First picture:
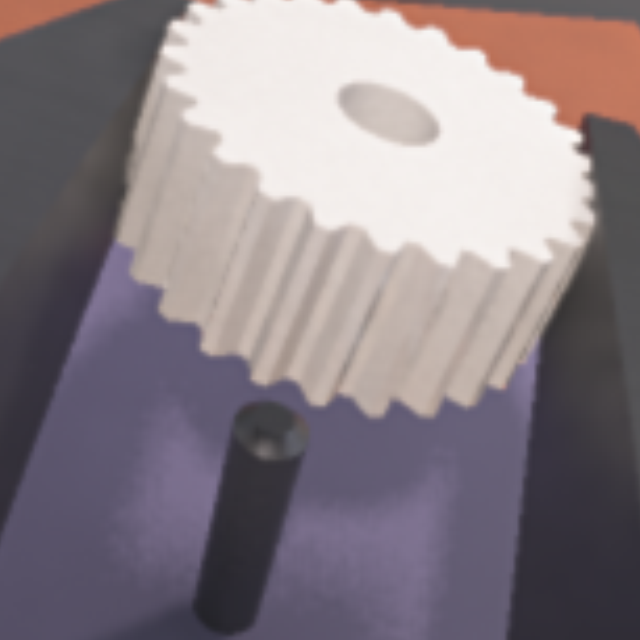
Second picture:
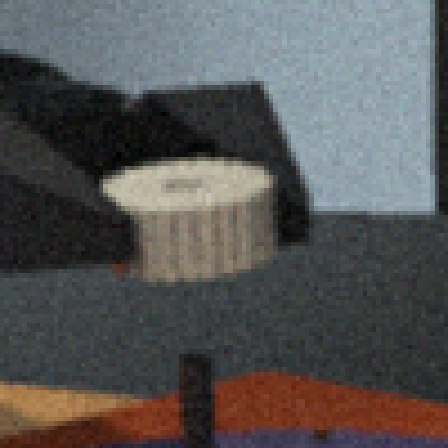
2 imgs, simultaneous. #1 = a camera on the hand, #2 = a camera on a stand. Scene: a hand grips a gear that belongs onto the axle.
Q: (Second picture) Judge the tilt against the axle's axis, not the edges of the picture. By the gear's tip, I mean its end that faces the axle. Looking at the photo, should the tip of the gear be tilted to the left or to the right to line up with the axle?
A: To the left.

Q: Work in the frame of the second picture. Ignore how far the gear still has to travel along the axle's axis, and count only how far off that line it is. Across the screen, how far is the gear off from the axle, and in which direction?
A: 1 mm to the left

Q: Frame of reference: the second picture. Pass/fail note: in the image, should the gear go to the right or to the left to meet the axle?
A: To the right

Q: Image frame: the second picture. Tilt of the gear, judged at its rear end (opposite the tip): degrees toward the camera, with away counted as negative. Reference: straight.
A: 8°

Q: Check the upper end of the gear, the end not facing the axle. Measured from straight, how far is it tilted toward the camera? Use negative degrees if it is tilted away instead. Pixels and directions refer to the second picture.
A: 8°
